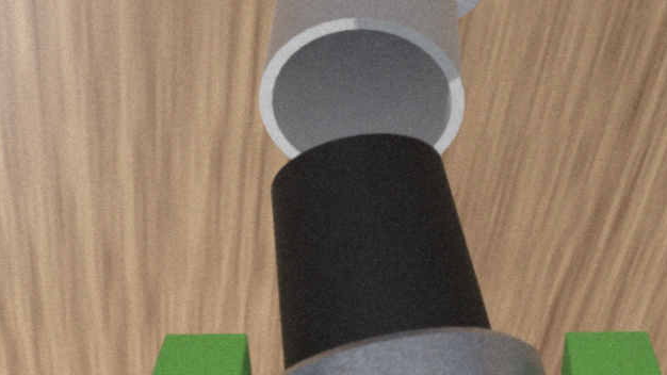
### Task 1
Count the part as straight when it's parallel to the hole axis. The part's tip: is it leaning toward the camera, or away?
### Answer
toward
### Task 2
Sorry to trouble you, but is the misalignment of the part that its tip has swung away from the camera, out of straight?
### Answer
No
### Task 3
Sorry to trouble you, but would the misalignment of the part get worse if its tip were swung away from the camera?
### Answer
No
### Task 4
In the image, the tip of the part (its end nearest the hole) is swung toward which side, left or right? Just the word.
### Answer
left
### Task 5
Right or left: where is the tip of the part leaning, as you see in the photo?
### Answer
left
